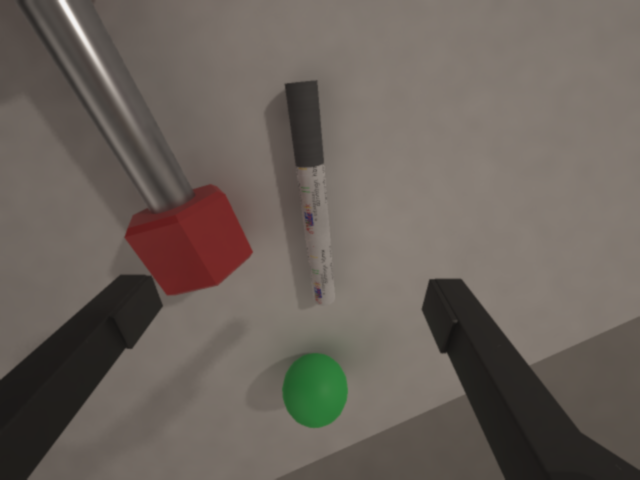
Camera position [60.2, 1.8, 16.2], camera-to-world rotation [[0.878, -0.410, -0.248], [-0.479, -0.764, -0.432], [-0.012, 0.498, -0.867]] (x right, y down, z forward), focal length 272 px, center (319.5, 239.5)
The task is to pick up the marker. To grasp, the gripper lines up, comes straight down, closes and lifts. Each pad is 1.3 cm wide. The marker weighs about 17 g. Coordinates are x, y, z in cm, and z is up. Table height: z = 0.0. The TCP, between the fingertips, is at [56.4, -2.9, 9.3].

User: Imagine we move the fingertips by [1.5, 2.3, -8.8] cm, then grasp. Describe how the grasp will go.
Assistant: It's held firmly, and lifts cleanly.

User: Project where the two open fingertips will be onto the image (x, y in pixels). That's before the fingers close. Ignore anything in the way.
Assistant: [230, 149] and [387, 151]

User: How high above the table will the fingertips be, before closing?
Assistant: 0.5 cm

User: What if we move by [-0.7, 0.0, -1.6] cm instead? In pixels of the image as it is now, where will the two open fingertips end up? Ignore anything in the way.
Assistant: [168, 269] and [394, 271]

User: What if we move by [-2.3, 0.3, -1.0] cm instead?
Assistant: [122, 290] and [353, 293]

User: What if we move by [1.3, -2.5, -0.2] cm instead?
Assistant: [238, 319] and [479, 322]

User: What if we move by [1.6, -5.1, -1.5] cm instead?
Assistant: [286, 332] and [484, 335]
